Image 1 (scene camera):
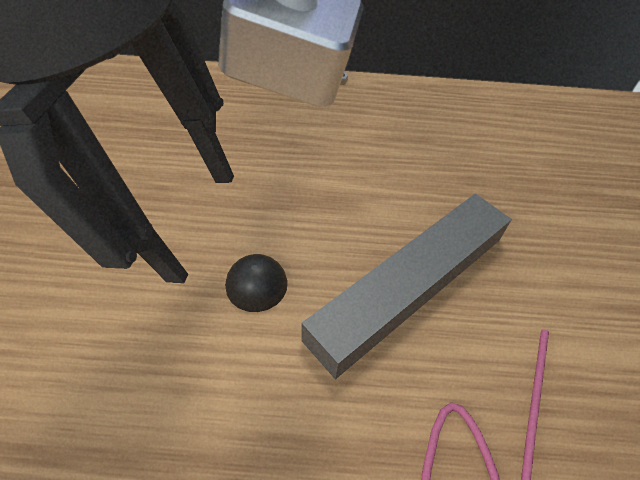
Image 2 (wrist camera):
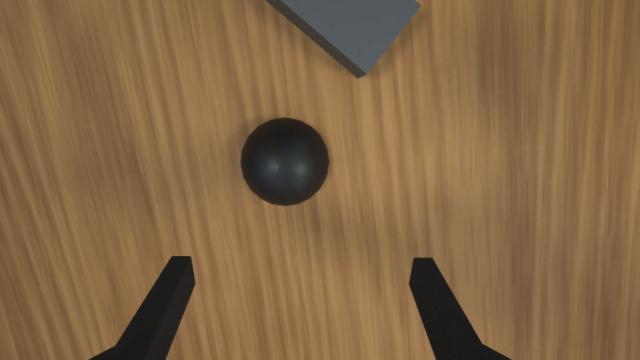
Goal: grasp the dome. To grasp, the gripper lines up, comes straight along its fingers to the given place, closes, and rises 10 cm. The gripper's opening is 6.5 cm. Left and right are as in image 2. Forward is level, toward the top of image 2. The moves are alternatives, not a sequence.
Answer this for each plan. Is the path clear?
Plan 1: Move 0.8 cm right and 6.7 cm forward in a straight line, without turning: Yes
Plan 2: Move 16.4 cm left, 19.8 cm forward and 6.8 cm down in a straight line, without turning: No
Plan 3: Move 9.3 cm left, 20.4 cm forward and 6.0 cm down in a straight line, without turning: No
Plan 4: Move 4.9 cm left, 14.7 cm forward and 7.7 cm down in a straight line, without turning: No
